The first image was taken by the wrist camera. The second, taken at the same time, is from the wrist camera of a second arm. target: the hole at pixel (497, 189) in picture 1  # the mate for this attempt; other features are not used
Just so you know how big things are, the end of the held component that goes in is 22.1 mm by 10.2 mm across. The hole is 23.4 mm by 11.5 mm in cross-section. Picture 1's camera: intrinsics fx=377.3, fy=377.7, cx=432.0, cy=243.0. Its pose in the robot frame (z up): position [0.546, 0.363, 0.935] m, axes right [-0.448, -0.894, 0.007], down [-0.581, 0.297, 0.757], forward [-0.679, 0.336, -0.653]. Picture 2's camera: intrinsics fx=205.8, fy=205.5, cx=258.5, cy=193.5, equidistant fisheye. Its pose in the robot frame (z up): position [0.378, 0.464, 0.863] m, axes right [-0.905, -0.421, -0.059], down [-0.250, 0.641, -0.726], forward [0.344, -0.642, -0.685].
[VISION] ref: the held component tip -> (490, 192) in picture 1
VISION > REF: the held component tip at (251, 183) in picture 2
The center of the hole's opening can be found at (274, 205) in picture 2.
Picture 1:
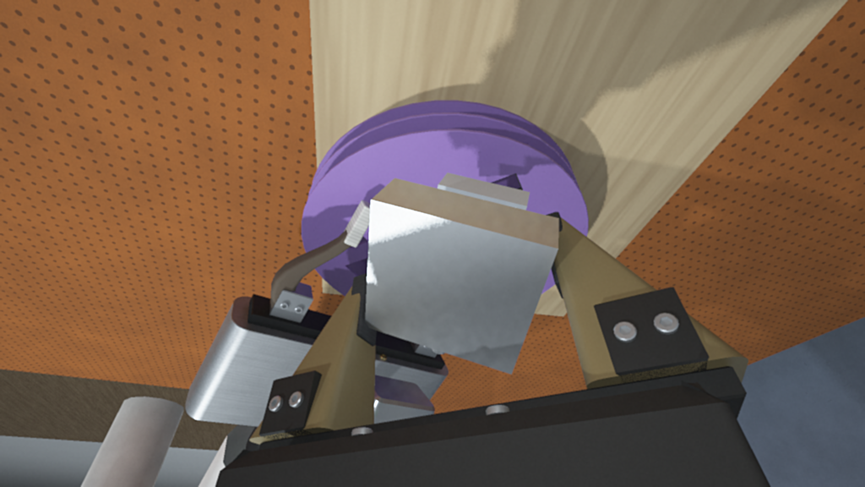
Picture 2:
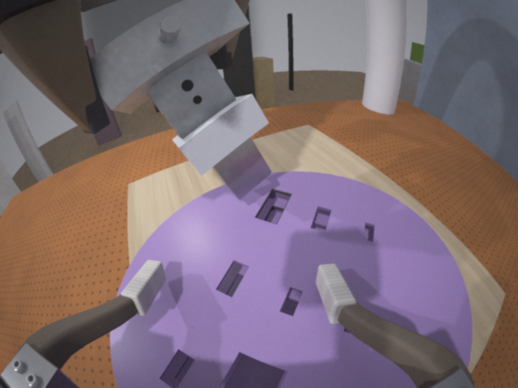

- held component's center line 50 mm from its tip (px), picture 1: (469, 240)
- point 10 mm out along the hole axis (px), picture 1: (499, 202)
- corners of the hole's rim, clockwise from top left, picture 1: (473, 189), (515, 174), (521, 189), (481, 203)
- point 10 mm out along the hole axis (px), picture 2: (274, 191)
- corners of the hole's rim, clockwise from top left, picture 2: (272, 189), (290, 194), (276, 223), (255, 217)
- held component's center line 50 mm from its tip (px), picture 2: (195, 102)
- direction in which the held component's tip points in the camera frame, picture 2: [0.47, 0.68, 0.56]
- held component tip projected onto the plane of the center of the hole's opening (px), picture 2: (253, 201)
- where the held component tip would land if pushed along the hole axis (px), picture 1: (487, 175)
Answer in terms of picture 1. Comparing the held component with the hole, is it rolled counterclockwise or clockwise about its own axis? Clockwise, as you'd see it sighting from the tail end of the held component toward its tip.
clockwise
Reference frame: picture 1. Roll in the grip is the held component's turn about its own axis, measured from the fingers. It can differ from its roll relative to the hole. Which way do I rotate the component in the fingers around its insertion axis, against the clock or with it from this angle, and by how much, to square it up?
Against the clock, 33°
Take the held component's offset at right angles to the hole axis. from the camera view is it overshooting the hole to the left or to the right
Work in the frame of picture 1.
to the left
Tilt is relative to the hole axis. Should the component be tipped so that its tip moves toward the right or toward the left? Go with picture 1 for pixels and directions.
Its tip should move toward the left.
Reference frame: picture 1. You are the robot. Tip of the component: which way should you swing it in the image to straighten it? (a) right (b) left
b
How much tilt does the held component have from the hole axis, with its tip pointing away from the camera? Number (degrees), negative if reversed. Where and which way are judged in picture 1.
22
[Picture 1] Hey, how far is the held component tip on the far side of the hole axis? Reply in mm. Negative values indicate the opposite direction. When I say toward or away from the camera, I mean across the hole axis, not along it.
-11.4
